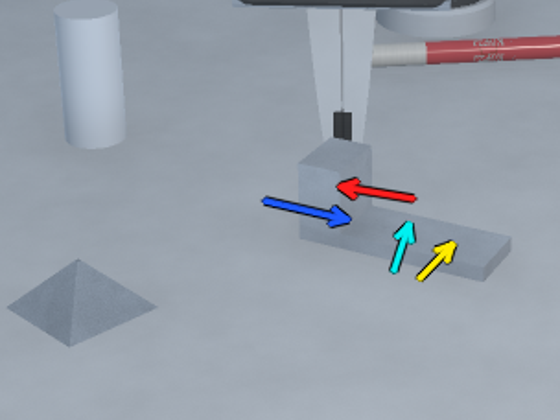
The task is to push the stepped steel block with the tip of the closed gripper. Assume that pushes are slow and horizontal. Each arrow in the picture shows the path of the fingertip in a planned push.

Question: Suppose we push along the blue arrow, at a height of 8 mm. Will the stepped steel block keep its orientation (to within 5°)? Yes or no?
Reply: Yes
